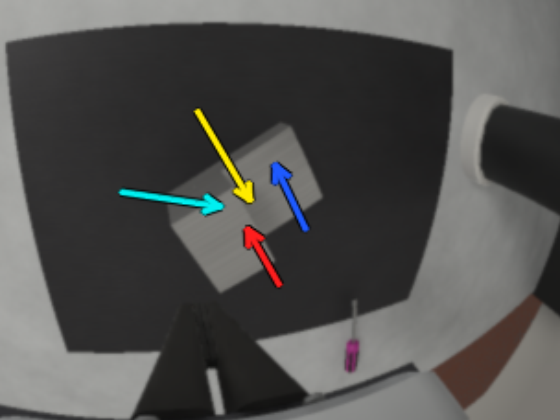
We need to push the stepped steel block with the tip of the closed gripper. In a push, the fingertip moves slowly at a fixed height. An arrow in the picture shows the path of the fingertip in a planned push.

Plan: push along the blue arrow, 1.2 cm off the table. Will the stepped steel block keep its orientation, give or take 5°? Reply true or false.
false
